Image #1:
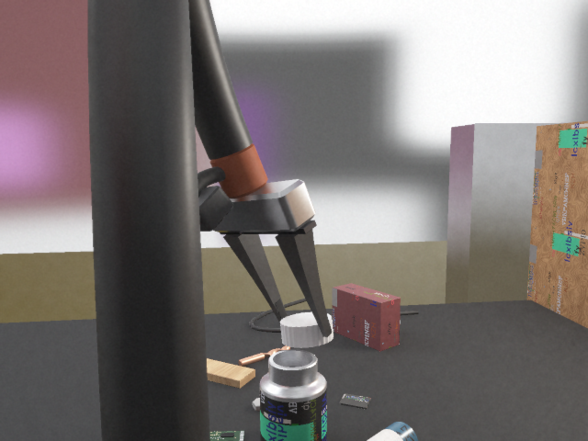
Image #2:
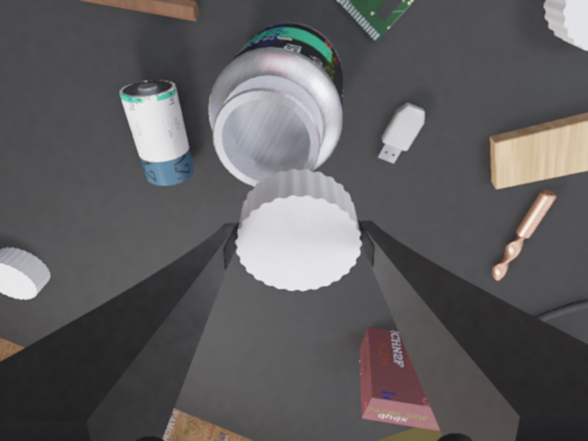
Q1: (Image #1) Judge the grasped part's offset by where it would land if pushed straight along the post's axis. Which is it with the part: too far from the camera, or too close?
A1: Too far from the camera, 34.8 mm.
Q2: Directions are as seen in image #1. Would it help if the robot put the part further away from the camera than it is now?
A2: No
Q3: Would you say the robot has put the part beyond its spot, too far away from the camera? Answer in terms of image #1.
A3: Yes
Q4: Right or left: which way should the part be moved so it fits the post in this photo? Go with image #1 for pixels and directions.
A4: left
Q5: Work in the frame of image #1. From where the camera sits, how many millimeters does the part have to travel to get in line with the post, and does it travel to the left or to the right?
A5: 15.1 mm, to the left
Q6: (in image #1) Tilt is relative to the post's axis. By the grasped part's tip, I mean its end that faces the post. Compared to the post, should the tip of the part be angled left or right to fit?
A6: Left.
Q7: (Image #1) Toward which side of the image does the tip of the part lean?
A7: Right
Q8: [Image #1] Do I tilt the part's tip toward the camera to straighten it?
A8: No.
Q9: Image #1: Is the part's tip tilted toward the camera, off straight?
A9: Yes.
